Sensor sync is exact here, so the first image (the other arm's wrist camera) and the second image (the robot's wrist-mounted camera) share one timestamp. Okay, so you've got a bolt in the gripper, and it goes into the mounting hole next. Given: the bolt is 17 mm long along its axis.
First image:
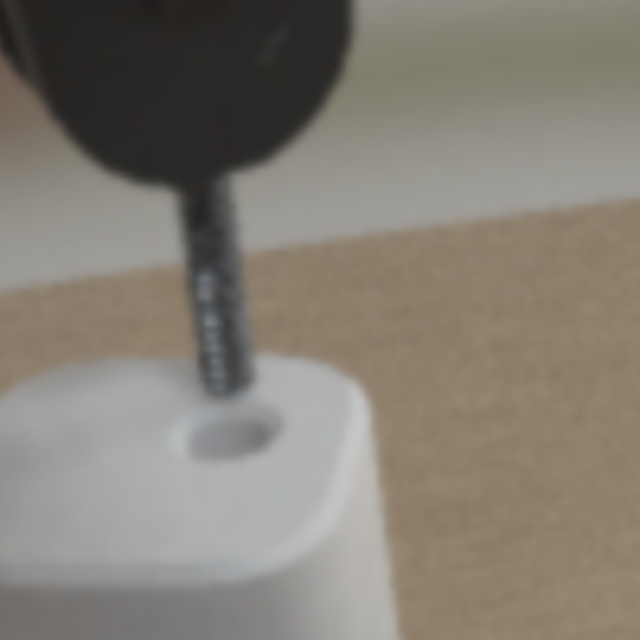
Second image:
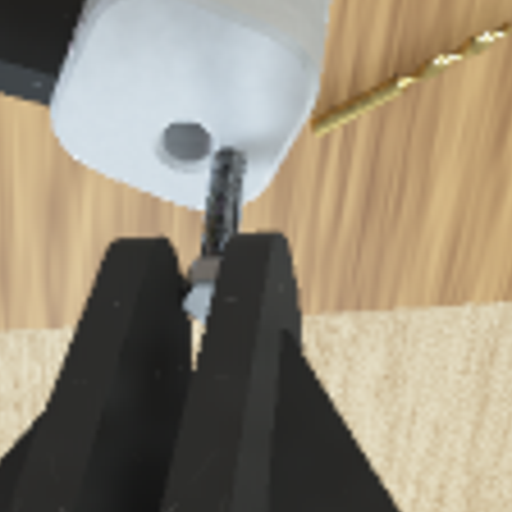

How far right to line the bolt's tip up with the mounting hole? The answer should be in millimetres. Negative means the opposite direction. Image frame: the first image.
-0.5
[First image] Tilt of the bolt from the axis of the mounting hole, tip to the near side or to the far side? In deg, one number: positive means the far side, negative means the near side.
-3
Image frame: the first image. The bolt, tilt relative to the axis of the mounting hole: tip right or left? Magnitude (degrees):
Left, 1°
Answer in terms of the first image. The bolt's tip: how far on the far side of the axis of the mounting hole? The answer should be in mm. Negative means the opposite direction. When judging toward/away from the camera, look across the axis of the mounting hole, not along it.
+3.7
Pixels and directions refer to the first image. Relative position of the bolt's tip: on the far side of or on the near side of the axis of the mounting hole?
Far side
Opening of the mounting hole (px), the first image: x=226, y=430
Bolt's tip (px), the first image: x=229, y=387
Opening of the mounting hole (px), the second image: x=186, y=146
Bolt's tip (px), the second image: x=229, y=160
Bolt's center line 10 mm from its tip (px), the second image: x=220, y=243
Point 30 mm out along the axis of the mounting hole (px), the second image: x=128, y=420
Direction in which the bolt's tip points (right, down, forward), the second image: [-0.11, -0.60, 0.79]
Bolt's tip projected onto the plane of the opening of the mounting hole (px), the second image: x=229, y=158
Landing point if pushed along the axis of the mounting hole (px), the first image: x=230, y=391
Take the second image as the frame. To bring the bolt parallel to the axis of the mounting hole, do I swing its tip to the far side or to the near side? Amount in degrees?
Far side, 1°
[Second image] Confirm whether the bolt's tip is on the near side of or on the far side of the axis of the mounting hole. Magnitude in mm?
Far side, 0.3 mm
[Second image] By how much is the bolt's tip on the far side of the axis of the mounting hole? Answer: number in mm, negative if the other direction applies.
+0.3
